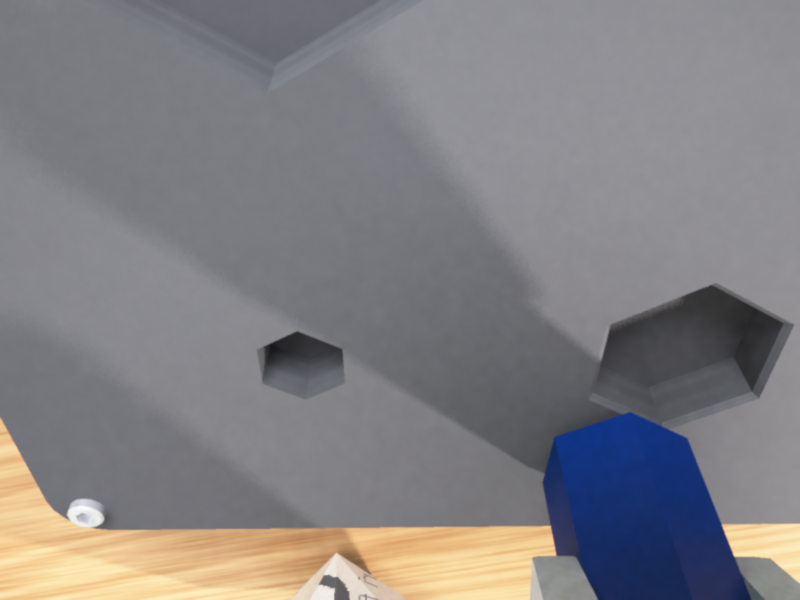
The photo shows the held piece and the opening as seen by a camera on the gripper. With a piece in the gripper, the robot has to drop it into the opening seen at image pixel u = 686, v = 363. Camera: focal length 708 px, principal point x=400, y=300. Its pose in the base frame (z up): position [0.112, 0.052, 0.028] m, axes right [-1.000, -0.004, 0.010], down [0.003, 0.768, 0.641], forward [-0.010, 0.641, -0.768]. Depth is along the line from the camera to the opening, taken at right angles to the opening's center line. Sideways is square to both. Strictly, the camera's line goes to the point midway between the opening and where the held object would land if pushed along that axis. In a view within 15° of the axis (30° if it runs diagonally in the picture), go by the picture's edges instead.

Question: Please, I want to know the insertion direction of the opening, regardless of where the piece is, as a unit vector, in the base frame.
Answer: [0.00, 0.00, -1.00]

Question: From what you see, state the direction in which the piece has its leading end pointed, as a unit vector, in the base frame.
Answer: [0.00, -0.01, -1.00]

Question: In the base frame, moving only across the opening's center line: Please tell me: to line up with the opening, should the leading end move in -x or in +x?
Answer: -x

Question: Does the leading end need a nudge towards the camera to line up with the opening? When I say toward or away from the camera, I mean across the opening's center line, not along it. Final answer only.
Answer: yes

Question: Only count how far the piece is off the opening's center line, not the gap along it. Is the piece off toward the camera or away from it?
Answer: away

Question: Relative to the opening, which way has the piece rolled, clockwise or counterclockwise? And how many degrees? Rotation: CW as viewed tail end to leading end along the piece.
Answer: 1° clockwise

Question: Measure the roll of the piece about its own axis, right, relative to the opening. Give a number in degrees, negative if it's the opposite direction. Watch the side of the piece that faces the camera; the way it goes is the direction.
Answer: 1

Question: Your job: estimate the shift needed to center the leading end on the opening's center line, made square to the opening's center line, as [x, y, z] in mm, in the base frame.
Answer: [-5.9, -16.9, 0.0]

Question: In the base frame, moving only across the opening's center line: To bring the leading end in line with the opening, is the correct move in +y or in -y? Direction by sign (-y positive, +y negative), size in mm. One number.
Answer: 17
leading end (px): x=612, y=461
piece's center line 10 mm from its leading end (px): x=631, y=527
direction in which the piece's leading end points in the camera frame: [-0.01, -0.65, 0.76]
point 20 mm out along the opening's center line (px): x=751, y=508
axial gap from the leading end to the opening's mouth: 1 mm
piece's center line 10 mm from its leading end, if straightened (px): x=632, y=527
